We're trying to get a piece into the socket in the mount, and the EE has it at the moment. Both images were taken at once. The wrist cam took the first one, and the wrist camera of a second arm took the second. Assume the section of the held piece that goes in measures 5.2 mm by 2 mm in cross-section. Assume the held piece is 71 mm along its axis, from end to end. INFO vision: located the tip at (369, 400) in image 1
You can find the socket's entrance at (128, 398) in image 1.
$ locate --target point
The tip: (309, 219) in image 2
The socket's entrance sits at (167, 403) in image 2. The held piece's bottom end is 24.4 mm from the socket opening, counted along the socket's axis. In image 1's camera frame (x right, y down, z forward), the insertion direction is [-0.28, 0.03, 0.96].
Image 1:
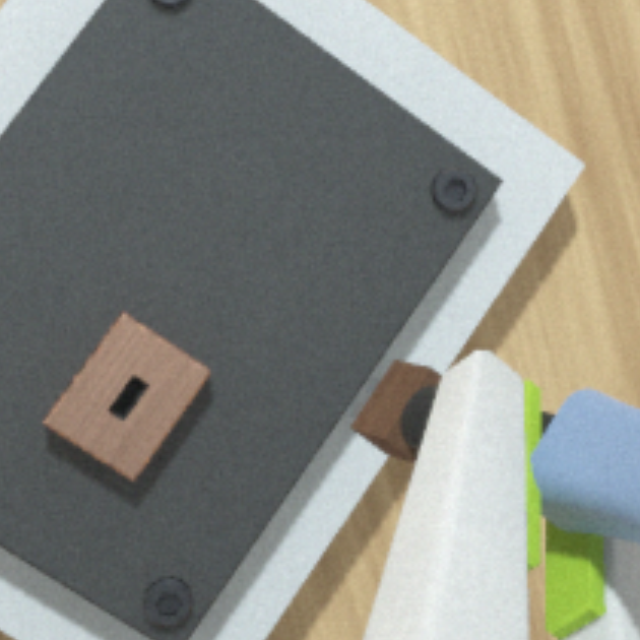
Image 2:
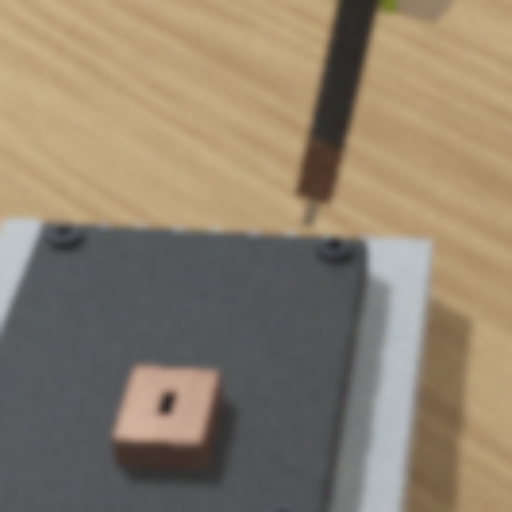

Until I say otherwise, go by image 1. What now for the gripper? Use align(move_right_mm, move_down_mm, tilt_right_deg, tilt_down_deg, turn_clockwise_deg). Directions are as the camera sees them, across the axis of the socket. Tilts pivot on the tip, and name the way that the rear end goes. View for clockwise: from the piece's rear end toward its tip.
align(-27.3, 1.7, -15, 0, -2)
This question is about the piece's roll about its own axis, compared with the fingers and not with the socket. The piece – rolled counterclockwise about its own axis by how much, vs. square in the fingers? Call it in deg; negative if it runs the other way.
0
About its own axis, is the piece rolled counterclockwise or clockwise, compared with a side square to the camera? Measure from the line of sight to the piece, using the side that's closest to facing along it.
Clockwise
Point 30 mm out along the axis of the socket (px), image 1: (133, 431)
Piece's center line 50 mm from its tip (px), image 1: (600, 465)
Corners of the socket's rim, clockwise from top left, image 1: (133, 374), (149, 385), (123, 421), (107, 410)
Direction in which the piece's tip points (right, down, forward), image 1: [-0.53, 0.02, 0.85]
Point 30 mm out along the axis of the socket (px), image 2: (145, 251)
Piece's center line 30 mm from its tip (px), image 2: (349, 42)
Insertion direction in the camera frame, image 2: [-0.04, 0.73, 0.68]
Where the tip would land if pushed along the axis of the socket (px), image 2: (316, 339)
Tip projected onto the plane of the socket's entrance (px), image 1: (338, 377)
